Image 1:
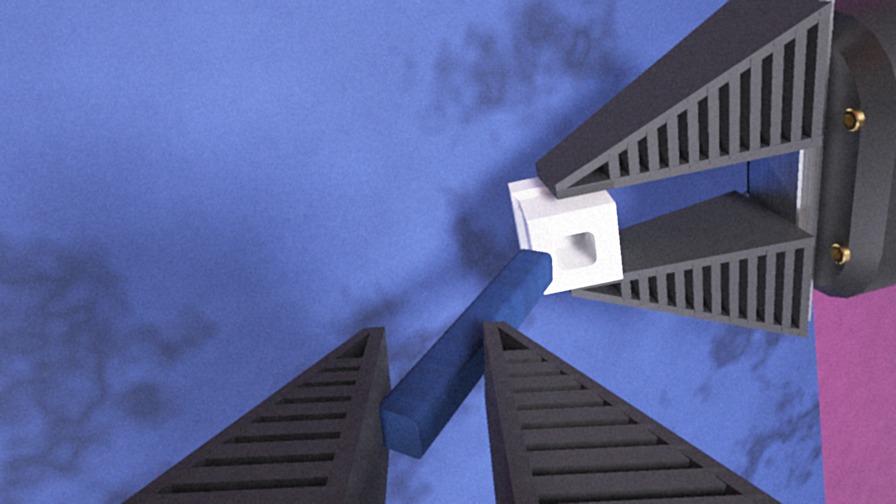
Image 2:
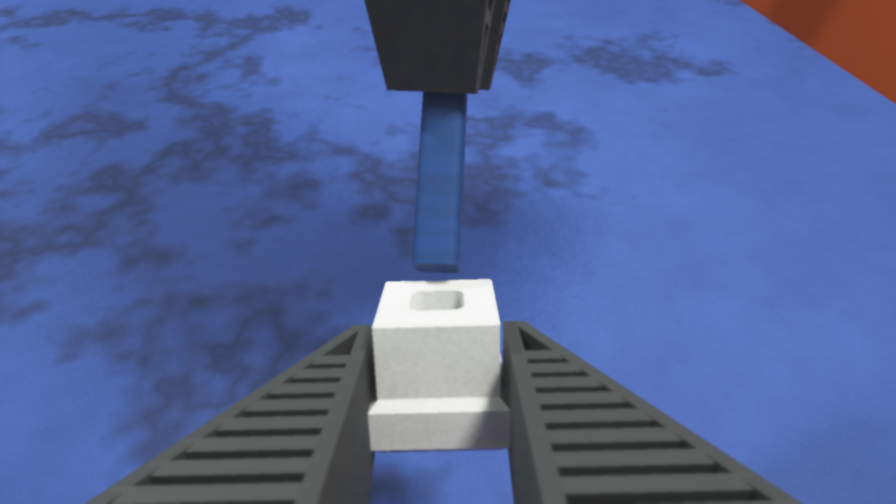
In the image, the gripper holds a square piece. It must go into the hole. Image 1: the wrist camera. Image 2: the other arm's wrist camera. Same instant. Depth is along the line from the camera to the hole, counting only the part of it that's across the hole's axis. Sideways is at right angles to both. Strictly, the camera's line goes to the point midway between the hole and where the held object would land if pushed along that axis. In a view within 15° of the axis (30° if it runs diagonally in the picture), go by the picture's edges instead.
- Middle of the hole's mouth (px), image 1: (576, 251)
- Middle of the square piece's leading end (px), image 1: (535, 266)
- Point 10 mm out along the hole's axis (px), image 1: (586, 272)
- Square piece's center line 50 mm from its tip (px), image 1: (426, 399)
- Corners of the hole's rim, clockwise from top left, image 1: (553, 237), (594, 229), (598, 264), (558, 272)
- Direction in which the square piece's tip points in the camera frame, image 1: [0.49, -0.43, 0.76]
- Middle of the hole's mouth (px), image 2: (437, 299)
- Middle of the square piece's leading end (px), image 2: (436, 268)
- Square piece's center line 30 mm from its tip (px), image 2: (444, 123)
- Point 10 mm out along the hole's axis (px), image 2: (435, 245)
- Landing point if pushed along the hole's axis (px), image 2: (436, 280)
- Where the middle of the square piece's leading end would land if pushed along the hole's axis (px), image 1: (534, 261)

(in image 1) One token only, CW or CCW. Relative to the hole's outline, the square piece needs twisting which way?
CCW

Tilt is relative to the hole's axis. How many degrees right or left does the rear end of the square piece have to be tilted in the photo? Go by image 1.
29° right.

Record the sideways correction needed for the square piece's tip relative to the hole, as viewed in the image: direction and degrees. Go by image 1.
Left, 29°

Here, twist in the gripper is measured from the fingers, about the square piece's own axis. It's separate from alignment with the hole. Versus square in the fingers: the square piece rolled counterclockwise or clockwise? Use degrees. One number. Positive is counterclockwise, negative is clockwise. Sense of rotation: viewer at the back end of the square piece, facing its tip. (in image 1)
5

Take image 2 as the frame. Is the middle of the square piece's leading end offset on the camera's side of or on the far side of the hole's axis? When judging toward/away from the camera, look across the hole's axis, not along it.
Far side
